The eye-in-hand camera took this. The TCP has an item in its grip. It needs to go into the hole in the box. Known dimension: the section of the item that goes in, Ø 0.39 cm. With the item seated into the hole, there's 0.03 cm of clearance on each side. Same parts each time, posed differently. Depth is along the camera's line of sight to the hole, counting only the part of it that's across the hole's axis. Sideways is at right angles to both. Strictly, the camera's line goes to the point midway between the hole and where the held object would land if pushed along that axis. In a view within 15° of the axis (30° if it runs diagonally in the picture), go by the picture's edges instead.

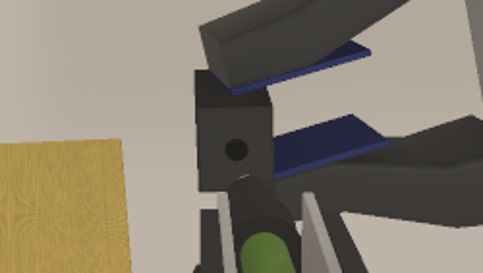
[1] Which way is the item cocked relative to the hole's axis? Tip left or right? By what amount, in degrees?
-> 1 degree left
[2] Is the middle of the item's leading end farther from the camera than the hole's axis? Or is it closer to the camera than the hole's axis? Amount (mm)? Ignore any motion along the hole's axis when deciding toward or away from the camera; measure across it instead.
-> 1.3 mm closer
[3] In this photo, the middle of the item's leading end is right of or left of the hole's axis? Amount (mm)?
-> 0.6 mm right
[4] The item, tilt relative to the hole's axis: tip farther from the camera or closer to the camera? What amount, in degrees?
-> 6 degrees farther
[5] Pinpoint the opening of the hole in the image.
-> [236, 150]
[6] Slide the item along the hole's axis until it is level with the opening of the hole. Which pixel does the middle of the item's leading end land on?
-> [238, 142]
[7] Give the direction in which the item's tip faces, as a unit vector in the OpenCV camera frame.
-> [0.01, -0.17, 0.99]
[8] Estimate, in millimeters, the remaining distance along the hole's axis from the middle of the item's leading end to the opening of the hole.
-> 27.2 mm

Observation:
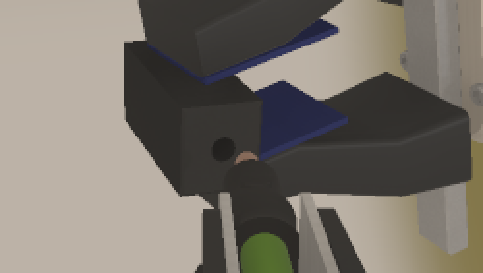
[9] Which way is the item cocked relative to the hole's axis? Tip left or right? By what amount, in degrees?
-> 9 degrees right
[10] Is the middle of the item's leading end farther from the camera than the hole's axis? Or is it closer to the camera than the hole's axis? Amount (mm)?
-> 1.4 mm closer
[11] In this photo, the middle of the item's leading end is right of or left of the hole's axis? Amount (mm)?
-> 1.5 mm right
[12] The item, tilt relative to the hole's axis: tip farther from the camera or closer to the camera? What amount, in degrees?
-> 18 degrees farther
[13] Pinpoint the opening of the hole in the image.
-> [223, 149]
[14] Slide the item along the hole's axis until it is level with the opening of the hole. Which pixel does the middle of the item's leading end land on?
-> [225, 138]
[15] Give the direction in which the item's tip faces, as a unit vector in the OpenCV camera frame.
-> [0.01, -0.27, 0.96]
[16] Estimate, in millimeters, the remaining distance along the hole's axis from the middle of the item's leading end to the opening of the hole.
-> 10.4 mm

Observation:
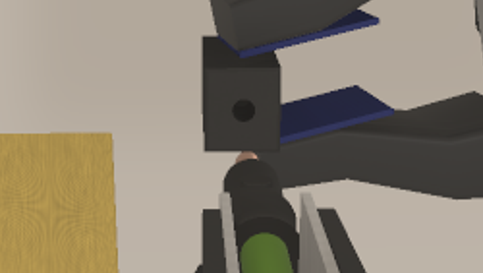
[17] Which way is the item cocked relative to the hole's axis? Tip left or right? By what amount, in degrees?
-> 0 degrees
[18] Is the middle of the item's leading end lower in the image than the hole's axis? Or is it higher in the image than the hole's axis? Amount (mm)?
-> 1.3 mm lower
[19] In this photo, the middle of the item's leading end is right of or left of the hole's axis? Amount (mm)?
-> 1.0 mm left
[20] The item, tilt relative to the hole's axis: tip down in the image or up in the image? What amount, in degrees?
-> 0 degrees
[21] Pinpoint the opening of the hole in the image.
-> [243, 110]
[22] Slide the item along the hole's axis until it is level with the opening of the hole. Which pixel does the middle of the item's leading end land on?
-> [238, 117]
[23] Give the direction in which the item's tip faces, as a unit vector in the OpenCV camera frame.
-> [0.01, -0.27, 0.96]
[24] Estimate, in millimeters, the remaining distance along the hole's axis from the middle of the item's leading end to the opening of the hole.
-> Can't tell exactly when looking along the axis: roughly 15 to 36 mm. A side view would help.

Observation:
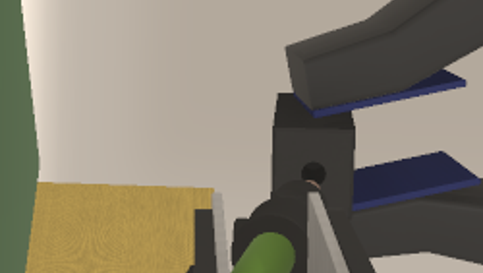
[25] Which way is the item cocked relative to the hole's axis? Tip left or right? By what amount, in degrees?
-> 7 degrees right
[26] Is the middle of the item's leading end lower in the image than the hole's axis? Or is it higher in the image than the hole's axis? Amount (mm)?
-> 1.1 mm higher
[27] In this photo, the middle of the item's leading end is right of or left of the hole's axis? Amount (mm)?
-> 1.0 mm left
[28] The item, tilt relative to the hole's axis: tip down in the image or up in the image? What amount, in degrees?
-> 3 degrees down
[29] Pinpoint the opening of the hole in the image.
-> [313, 173]
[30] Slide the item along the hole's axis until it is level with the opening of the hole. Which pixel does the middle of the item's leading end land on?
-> [308, 167]
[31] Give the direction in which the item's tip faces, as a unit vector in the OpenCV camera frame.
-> [0.24, -0.15, 0.96]
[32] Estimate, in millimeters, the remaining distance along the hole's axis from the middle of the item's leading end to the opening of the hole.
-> Can't tell exactly when looking along the axis: roughly 2 to 22 mm. A side view would help.

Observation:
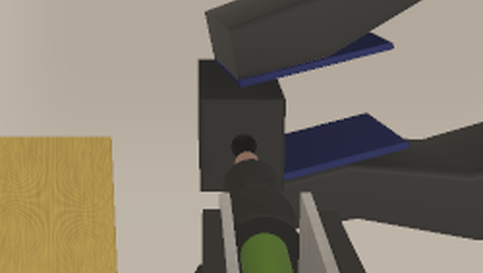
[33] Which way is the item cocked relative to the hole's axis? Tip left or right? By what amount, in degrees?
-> 0 degrees
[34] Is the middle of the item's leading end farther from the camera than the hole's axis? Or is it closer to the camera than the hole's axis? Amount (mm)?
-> 0.0 mm
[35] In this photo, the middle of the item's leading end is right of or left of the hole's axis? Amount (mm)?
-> 0.0 mm
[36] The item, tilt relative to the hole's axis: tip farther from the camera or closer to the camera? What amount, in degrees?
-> 0 degrees
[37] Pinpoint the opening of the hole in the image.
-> [243, 146]
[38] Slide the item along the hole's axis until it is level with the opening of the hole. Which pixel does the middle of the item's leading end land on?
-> [243, 146]
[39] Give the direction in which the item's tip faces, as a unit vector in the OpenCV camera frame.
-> [0.01, -0.27, 0.96]
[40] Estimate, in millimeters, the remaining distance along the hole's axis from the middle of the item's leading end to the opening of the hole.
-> 10.0 mm

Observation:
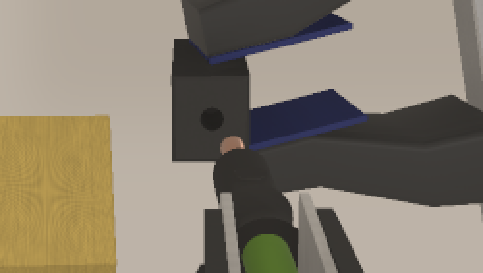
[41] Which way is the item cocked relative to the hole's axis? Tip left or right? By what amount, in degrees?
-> 4 degrees left
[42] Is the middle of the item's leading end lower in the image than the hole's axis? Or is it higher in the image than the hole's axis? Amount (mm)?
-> 2.4 mm higher
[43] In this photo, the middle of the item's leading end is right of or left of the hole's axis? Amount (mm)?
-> 2.8 mm right
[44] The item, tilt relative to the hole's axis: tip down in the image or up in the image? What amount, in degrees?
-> 3 degrees up
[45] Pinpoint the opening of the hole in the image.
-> [212, 119]
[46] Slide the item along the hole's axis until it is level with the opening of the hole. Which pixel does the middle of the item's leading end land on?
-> [226, 107]
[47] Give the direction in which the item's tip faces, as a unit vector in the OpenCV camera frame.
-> [-0.05, -0.33, 0.94]
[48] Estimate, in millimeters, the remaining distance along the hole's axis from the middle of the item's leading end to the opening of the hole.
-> 26.3 mm

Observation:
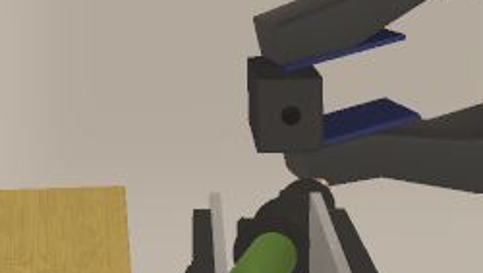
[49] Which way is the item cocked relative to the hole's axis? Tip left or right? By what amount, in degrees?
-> 15 degrees right
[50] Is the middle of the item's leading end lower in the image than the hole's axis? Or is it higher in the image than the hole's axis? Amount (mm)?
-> 0.3 mm lower
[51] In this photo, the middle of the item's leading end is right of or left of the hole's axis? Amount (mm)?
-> 1.3 mm left
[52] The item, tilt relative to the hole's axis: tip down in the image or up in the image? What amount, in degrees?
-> 3 degrees down
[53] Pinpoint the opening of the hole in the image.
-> [291, 115]
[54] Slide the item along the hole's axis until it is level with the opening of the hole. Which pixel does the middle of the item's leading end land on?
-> [285, 117]
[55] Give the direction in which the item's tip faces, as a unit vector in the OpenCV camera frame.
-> [0.27, -0.16, 0.95]
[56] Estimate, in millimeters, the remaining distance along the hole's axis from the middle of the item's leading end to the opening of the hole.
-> Can't tell exactly when looking along the axis: roughly 44 to 69 mm. A side view would help.

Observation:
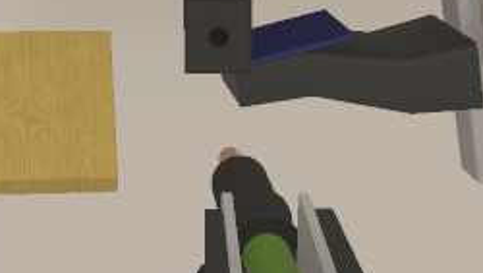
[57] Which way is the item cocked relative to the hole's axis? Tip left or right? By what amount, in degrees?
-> 5 degrees left
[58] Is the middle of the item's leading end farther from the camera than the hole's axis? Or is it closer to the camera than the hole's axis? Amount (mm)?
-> 3.7 mm farther
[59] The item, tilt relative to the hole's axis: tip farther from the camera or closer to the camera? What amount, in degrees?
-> 4 degrees farther
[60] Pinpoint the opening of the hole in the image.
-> [219, 37]
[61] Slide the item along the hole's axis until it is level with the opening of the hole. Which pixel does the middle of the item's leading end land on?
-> [219, 53]
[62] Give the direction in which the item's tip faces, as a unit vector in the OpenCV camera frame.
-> [-0.06, -0.29, 0.96]
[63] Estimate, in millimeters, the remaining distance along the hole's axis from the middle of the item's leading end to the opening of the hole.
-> 60.9 mm
